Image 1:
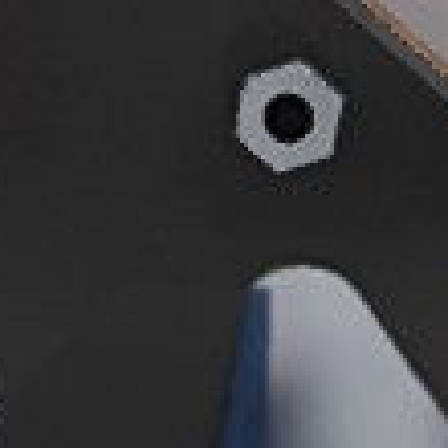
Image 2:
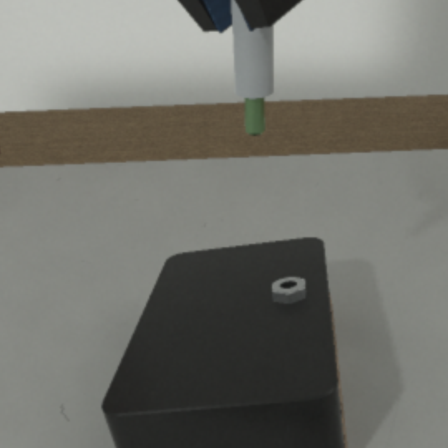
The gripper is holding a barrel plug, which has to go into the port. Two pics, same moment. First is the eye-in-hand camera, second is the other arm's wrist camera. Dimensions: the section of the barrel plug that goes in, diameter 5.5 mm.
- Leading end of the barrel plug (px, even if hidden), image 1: (281, 296)
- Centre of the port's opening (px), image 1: (288, 117)
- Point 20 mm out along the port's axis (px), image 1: (272, 147)
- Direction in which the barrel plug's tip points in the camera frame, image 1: [-0.18, -0.05, 0.98]
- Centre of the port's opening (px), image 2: (288, 284)
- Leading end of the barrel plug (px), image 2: (255, 133)
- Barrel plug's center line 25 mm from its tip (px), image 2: (253, 33)
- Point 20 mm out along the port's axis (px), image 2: (280, 227)
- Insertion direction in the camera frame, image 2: [0.16, 0.84, 0.52]
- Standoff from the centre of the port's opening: 0.0505 m
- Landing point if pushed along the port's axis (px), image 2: (278, 295)
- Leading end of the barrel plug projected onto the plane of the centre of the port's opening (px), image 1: (318, 180)
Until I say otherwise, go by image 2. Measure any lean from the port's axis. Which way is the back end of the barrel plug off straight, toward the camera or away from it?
Toward the camera, by 10°.
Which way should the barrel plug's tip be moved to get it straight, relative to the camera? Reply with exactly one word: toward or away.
toward
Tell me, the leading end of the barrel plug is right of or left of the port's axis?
Left
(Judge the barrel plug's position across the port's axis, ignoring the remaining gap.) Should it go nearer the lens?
No
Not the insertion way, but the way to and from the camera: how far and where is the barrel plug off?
6.9 mm too close to the camera
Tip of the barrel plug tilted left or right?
Left
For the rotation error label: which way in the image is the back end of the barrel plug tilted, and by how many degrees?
Right, 7°
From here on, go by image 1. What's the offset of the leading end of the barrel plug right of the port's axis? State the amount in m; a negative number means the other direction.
0.0033
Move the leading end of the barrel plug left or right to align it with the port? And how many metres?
Left, 0.0033 m
